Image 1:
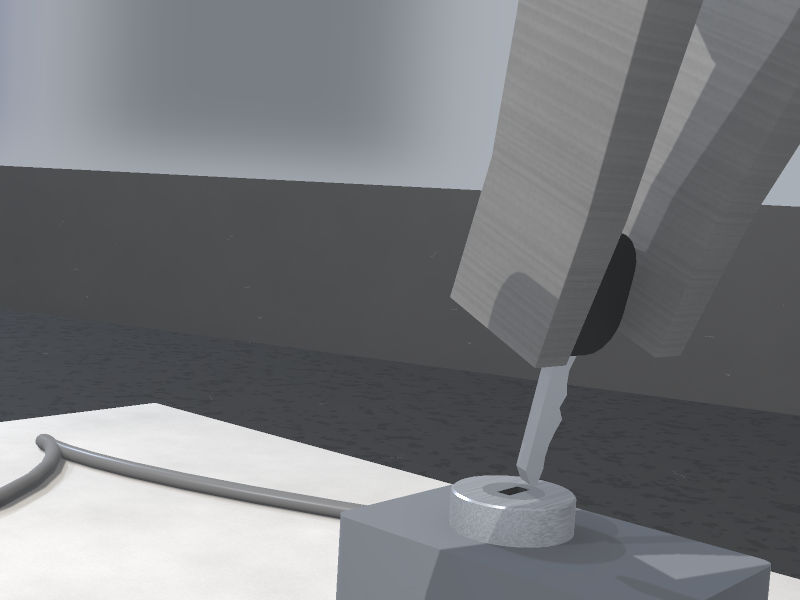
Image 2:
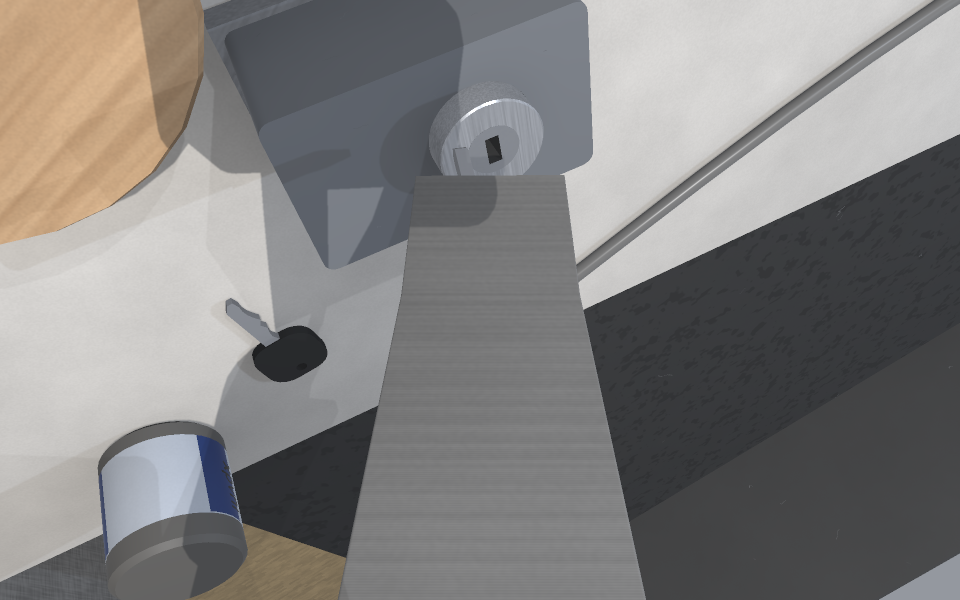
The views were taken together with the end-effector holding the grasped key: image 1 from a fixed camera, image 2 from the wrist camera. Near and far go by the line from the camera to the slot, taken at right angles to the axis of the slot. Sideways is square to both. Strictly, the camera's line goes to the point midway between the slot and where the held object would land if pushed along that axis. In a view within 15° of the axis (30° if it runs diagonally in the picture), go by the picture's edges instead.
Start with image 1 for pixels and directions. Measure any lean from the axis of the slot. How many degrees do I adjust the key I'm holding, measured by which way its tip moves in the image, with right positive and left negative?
10°

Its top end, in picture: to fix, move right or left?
left

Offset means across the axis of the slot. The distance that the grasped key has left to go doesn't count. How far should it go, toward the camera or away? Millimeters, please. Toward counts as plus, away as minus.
-11.6 mm

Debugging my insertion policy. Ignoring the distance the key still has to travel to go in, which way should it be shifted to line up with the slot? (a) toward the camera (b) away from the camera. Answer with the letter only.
b

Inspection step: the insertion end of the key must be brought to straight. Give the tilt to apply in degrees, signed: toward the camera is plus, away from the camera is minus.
8°

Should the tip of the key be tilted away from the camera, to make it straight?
No

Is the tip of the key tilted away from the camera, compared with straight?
Yes

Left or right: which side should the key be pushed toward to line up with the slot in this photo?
left

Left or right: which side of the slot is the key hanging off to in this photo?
right

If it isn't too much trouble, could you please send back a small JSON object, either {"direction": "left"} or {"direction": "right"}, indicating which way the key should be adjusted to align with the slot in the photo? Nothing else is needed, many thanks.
{"direction": "left"}

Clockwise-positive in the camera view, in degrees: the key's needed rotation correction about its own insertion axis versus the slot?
-9°
